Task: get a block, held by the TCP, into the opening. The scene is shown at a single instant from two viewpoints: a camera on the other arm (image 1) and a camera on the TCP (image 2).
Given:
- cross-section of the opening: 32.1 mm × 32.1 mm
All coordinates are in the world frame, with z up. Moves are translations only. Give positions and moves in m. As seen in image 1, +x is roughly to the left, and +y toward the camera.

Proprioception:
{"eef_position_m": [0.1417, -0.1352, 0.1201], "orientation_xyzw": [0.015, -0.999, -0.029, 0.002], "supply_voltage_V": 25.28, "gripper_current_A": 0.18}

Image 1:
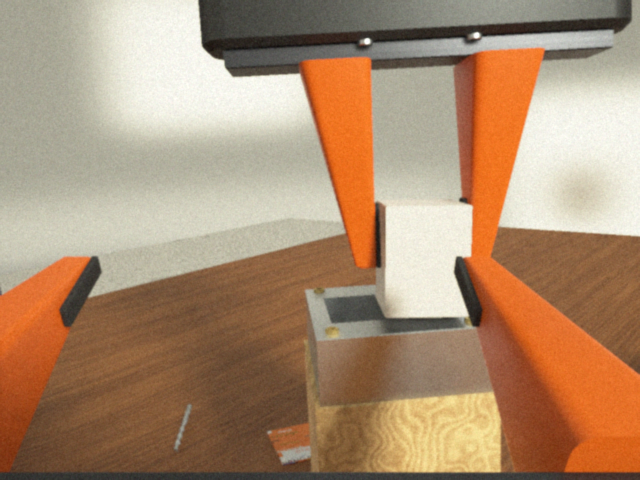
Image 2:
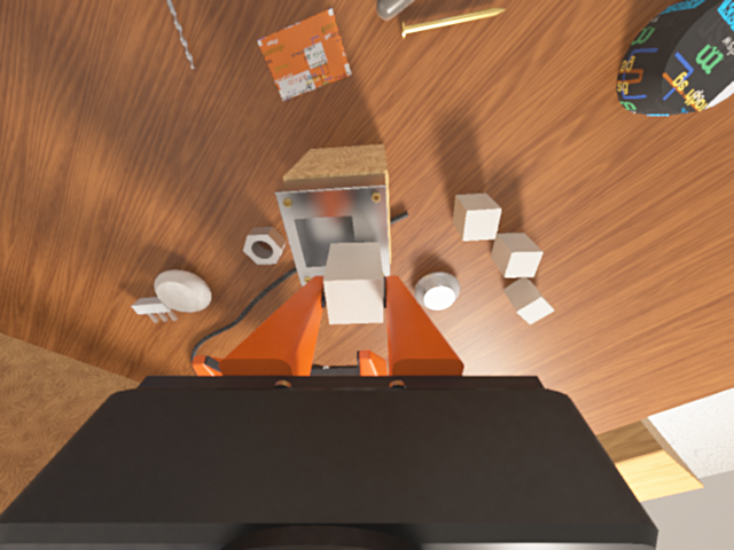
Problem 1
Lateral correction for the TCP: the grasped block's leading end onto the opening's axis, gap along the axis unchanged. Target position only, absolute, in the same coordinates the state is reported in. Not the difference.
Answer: [0.1581, -0.1467, 0.1201]
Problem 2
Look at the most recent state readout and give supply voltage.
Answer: 25.28 V
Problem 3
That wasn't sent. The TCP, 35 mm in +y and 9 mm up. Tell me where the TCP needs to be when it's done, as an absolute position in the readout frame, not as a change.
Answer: [0.1417, -0.1002, 0.1291]
